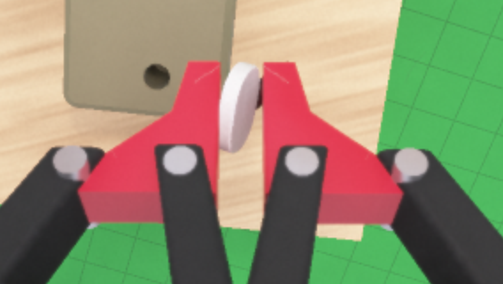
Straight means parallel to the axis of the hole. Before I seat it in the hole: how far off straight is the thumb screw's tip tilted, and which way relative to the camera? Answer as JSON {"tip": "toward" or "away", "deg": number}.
{"tip": "toward", "deg": 5}

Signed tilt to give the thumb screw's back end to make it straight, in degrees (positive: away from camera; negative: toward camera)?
-5°

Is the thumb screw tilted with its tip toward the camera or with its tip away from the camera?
It's tilted 5° with its tip toward the camera.

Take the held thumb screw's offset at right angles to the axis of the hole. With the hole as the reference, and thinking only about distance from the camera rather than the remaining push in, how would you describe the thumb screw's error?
Closer to the camera than the target

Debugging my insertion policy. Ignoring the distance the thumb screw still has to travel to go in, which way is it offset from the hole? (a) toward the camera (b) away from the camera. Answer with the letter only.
a

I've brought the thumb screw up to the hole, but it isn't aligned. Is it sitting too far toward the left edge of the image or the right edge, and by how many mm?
The right edge, 23.8 mm

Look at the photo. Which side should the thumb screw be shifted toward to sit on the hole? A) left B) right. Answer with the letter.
A

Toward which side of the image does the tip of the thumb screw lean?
Right
